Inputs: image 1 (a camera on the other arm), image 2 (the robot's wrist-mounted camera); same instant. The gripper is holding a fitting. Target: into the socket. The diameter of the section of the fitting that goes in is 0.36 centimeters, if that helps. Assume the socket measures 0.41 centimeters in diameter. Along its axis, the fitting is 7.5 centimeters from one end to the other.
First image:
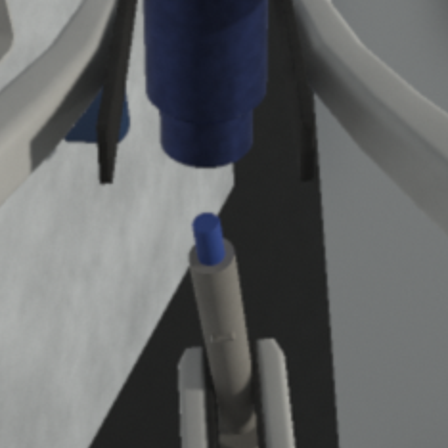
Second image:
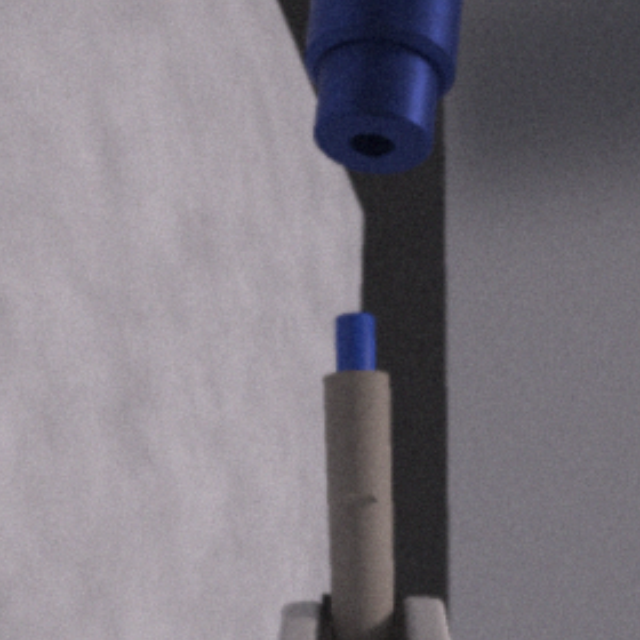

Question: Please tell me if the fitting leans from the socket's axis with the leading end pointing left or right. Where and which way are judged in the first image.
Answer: left
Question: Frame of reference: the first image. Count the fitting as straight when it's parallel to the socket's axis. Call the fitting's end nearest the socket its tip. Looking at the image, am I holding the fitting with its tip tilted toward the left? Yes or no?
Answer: Yes
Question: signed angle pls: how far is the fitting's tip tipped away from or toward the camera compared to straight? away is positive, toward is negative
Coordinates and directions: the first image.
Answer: -5°
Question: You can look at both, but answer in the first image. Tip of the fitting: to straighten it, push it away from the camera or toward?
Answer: Away
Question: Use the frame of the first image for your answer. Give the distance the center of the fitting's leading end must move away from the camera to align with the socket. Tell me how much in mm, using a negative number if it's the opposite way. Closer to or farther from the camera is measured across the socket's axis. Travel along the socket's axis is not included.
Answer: -4
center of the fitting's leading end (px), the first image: (205, 222)
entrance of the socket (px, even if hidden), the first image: (206, 141)
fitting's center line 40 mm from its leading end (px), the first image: (242, 431)
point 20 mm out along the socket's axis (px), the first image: (207, 278)
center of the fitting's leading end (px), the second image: (354, 317)
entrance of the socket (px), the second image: (371, 146)
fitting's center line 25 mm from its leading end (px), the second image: (361, 591)
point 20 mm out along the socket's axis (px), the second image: (349, 359)
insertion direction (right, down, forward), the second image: [0.10, -0.98, 0.16]
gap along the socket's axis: 15 mm
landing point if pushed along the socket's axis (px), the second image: (369, 167)
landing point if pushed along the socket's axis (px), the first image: (204, 121)
